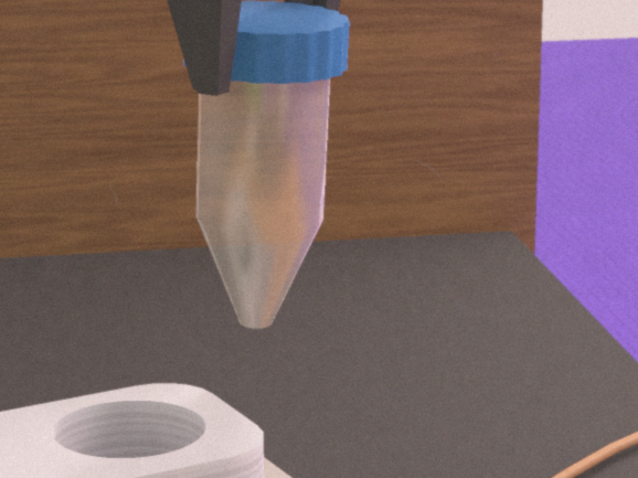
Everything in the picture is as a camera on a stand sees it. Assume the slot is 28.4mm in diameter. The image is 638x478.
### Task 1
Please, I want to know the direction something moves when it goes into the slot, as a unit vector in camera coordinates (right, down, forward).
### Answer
[0.01, 0.95, 0.31]
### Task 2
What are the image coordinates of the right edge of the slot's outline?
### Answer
(205, 426)
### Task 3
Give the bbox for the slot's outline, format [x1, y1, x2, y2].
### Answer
[52, 400, 205, 458]
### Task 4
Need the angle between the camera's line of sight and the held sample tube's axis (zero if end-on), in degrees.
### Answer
69°
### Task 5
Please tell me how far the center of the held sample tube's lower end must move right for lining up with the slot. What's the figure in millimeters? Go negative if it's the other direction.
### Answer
-24.8
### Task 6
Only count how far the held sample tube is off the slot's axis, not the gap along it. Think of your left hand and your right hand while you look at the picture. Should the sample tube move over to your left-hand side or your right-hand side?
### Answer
It should move over to the left-hand side.
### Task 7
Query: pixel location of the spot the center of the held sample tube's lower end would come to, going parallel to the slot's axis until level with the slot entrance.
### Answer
(256, 362)
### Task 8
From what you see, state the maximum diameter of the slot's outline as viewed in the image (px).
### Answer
154 px
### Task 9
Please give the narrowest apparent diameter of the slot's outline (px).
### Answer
57 px
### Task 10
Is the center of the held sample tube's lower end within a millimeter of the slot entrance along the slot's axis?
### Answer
no
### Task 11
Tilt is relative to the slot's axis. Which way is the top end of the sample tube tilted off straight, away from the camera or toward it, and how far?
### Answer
Toward the camera, 2 degrees
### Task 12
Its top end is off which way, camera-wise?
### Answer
Toward the camera.
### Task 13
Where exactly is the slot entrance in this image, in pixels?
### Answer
(129, 428)
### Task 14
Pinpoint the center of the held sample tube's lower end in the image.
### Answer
(255, 322)
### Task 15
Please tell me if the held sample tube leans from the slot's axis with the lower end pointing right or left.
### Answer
left
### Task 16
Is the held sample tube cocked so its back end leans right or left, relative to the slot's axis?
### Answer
right
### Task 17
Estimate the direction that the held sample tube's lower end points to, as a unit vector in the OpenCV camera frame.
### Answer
[-0.04, 0.94, 0.34]
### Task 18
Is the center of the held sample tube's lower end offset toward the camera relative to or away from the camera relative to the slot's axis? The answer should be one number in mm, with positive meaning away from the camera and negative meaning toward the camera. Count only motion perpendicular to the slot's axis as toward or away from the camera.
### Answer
33.6
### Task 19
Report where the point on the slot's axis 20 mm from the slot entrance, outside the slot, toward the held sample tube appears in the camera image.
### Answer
(125, 325)
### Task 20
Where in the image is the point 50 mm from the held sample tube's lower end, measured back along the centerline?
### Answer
(264, 78)
